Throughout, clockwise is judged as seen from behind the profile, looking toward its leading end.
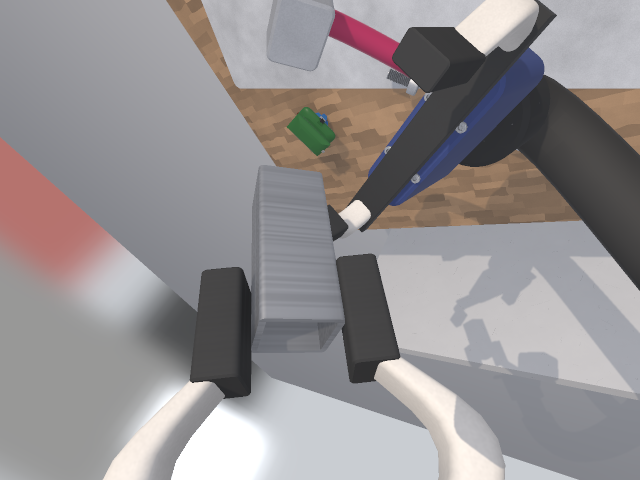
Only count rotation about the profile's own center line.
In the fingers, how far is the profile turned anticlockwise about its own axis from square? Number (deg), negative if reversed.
-16
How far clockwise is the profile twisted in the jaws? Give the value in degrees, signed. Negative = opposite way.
16
